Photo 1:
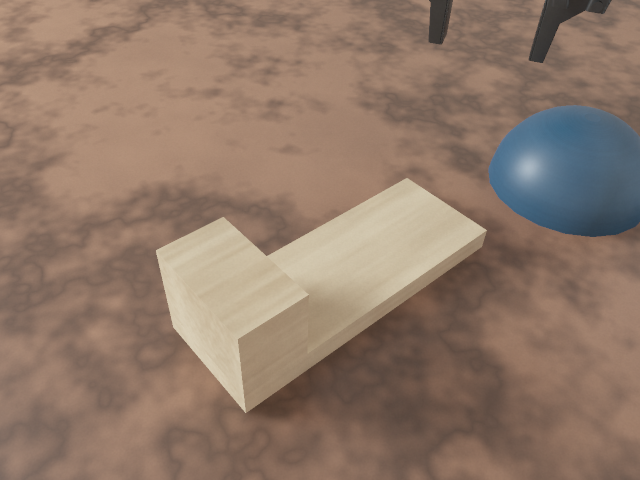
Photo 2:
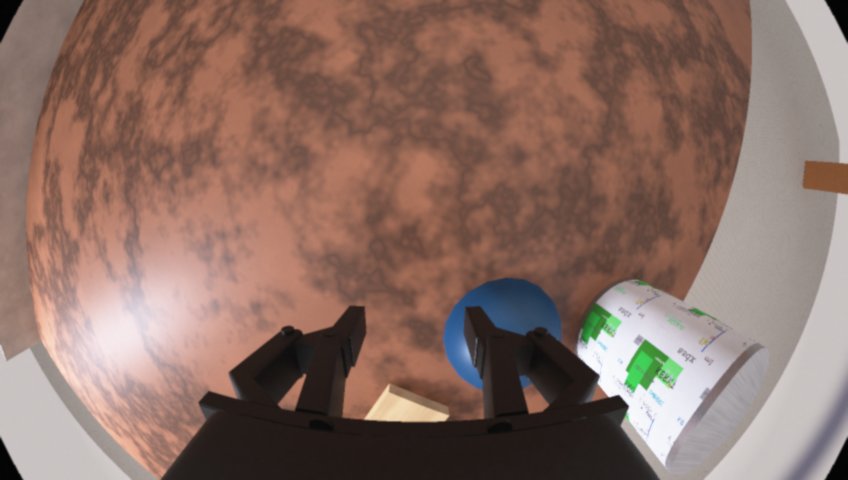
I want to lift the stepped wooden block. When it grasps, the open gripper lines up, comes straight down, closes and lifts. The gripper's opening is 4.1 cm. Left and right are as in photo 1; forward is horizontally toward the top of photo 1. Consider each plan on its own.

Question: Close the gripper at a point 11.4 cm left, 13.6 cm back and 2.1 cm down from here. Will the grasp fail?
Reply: Yes

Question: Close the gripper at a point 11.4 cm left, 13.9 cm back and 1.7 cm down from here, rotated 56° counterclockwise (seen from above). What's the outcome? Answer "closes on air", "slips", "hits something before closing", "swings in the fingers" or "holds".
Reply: holds

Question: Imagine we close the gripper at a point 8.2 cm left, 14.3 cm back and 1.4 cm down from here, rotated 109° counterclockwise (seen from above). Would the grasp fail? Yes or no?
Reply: Yes

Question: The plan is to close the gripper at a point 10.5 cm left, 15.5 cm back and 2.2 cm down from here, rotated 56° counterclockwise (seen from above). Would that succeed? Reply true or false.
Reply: true

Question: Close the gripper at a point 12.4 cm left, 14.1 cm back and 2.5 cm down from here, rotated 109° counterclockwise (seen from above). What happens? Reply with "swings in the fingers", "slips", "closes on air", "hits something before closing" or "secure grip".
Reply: slips

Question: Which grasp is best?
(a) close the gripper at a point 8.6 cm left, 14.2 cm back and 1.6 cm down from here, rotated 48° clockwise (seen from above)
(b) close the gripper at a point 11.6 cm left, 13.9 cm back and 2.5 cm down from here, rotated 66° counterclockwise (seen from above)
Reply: (b)

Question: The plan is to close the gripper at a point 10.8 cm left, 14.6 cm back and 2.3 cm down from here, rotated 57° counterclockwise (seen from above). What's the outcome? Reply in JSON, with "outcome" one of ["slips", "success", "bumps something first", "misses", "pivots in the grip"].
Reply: {"outcome": "success"}

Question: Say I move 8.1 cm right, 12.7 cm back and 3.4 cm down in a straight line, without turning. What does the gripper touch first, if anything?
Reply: The dome

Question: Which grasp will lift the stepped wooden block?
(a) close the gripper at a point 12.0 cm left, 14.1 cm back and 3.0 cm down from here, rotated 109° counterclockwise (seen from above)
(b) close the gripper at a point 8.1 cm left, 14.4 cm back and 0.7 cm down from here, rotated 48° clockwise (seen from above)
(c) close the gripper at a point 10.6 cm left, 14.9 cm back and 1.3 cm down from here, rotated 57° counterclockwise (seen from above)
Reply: (c)

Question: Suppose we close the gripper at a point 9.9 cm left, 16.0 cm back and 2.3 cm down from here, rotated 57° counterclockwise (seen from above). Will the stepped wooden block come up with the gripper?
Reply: Yes
